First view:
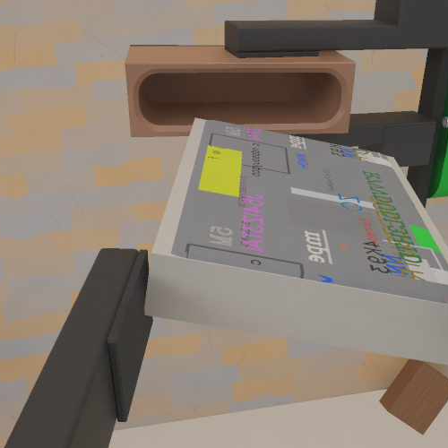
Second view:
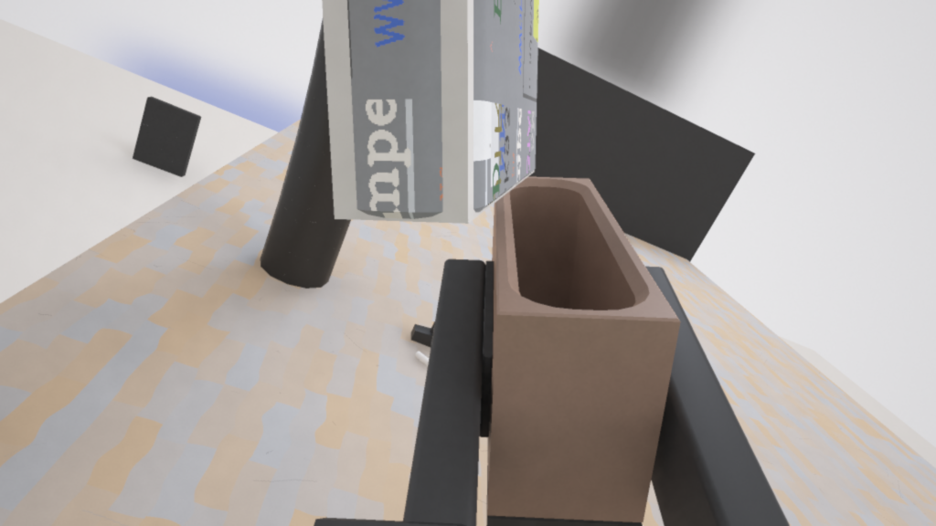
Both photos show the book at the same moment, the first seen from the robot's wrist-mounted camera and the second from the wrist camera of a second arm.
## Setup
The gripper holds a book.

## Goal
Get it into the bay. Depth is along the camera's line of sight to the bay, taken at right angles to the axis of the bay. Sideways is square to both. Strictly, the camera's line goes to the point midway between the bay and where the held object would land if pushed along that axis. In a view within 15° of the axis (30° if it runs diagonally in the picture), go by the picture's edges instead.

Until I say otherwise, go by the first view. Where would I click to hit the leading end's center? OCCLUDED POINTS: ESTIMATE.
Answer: [292, 158]
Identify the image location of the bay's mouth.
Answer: [243, 100]
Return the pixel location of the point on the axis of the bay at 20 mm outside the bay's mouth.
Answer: [250, 112]
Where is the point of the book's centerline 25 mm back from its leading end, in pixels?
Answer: [295, 183]
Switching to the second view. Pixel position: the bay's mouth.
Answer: [558, 224]
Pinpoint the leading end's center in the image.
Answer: [466, 187]
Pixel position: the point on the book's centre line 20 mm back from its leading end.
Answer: [466, 78]
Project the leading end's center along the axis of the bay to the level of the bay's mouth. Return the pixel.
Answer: [465, 249]
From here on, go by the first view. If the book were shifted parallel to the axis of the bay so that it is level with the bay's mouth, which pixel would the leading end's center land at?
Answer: [285, 149]
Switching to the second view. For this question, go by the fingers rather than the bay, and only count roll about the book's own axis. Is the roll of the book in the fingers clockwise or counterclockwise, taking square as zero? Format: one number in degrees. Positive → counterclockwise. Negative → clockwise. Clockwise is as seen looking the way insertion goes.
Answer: -10
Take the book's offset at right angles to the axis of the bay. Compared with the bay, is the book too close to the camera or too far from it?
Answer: Too close
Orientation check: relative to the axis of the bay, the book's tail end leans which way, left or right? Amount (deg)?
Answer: left, 2 deg
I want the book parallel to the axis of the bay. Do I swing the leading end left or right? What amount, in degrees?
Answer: left, 2 deg
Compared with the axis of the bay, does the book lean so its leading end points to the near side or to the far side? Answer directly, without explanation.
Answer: near side
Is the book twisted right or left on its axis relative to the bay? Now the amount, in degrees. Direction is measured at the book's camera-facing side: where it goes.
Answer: left, 10 deg
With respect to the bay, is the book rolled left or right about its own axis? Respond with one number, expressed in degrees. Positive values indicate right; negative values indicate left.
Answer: -10
